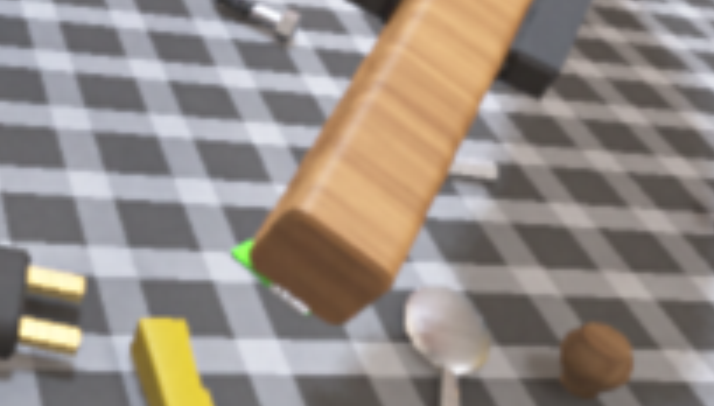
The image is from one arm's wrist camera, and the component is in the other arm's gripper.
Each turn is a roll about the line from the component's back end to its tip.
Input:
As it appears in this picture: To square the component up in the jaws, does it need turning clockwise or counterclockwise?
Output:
counterclockwise
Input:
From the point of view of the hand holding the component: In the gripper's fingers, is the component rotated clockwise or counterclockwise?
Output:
counterclockwise
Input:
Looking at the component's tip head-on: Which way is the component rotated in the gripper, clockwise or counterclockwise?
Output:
clockwise
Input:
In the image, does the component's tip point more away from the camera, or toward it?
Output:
toward
